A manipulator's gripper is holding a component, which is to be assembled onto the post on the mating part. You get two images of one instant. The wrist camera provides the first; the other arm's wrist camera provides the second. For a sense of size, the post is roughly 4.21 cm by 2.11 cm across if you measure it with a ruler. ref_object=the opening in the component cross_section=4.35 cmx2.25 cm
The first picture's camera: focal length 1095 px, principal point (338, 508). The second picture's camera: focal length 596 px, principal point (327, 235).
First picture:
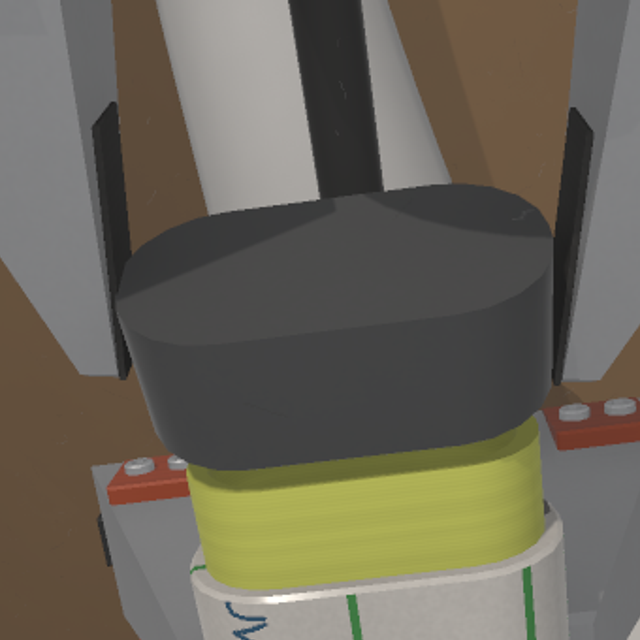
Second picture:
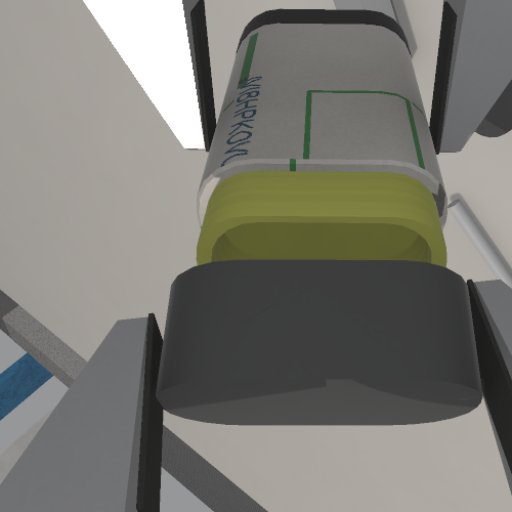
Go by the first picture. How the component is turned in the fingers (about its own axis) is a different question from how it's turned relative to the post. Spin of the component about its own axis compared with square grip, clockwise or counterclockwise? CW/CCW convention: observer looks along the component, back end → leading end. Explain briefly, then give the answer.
Across its leading end, its midline runs from (155, 409) to (549, 362)
Square in the fingers, that would run from (156, 404) to (550, 367)
So it's rolled about 2° counterclockwise
=> counterclockwise

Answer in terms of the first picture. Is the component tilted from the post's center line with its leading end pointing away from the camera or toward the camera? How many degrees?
19 deg away

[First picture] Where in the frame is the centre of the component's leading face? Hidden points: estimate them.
(350, 386)

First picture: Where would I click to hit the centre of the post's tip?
(360, 443)

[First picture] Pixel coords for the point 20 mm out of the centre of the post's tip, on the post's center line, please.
(337, 279)

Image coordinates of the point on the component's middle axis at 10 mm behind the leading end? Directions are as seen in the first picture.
(339, 316)

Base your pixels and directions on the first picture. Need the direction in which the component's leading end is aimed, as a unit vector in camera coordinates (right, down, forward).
[0.13, 0.70, 0.70]

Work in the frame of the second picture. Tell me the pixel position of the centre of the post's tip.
(321, 265)

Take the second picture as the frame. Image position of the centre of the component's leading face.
(319, 296)

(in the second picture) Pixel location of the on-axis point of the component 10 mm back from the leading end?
(319, 356)

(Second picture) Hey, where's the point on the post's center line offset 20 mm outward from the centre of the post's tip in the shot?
(320, 360)

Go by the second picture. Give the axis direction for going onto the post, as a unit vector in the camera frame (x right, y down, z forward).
[0.00, -0.65, 0.76]

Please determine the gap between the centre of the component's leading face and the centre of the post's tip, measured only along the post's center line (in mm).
7.3

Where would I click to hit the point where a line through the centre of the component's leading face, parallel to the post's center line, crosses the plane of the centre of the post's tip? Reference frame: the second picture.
(320, 265)

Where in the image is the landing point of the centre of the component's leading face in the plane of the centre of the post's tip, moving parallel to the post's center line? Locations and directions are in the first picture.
(358, 443)
